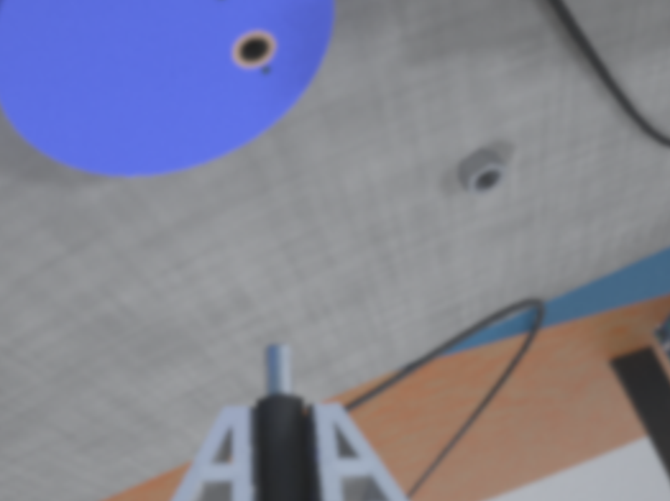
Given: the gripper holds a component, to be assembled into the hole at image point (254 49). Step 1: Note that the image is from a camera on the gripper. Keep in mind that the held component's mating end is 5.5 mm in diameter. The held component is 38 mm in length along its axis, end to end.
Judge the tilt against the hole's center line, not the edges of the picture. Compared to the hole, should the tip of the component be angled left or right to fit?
Left.
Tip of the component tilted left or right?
Right
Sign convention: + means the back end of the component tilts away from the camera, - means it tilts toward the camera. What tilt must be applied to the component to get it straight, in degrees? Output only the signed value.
-5
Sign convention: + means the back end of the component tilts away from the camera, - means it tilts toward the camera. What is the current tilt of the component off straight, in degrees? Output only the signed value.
+5
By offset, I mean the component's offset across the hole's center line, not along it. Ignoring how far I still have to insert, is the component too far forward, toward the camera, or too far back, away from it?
It's too far back.
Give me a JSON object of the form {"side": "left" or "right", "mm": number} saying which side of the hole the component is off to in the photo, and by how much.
{"side": "left", "mm": 20.1}
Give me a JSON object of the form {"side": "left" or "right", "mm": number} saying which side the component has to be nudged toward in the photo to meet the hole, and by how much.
{"side": "right", "mm": 20.1}
